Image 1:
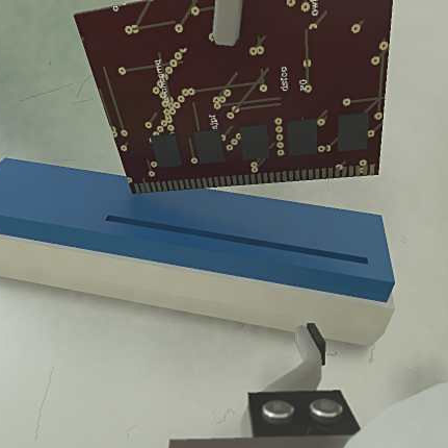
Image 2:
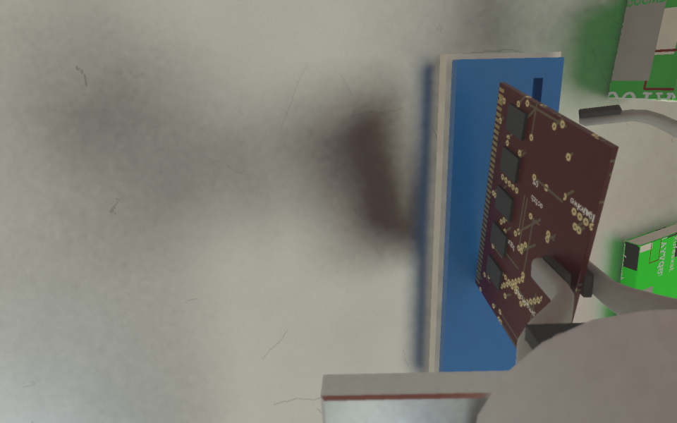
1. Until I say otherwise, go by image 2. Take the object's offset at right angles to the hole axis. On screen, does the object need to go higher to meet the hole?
No
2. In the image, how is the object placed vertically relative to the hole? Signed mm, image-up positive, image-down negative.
+0.8 mm
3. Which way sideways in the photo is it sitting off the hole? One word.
left
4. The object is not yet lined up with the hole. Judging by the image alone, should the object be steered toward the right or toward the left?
Toward the right
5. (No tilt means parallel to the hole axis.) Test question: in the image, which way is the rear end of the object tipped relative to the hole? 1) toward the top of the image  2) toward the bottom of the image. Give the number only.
2
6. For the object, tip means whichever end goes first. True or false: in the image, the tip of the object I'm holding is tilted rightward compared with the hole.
False
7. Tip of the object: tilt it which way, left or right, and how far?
7° to the right
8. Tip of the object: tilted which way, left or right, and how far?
7° to the left
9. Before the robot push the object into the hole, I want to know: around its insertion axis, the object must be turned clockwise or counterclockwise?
Clockwise
